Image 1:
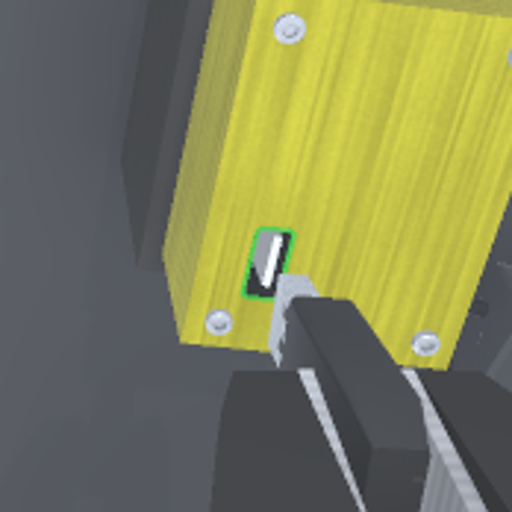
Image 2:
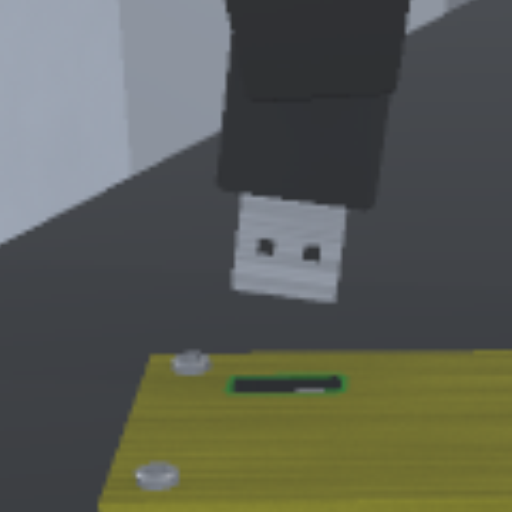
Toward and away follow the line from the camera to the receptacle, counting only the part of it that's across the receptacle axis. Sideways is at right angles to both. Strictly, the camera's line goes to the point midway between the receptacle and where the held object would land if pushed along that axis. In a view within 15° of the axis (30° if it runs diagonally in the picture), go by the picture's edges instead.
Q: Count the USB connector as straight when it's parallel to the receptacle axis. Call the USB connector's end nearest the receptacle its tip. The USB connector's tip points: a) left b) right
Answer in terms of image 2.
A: a
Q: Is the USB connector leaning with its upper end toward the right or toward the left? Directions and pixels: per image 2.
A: Its upper end is leaning toward the right.
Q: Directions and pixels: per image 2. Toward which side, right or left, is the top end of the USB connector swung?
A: right
